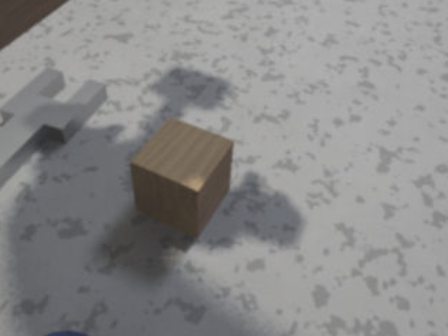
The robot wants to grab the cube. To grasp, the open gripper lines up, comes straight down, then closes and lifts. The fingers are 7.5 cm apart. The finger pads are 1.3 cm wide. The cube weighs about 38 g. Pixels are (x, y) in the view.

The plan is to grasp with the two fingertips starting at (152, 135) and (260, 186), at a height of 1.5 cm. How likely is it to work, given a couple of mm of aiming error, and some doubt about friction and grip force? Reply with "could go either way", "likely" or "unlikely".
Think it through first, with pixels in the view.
Way in: clear.
The fingers overlap it by 2.5 cm from their tips.
Width at the pads: 3.9 cm
Once gripped, the pads press on it head-on.
Weight: about 38 g
Center of mass: (183, 176), 1.9 cm horizontally from the middle of where it's gripped
The pads can hold that.
Answer: likely
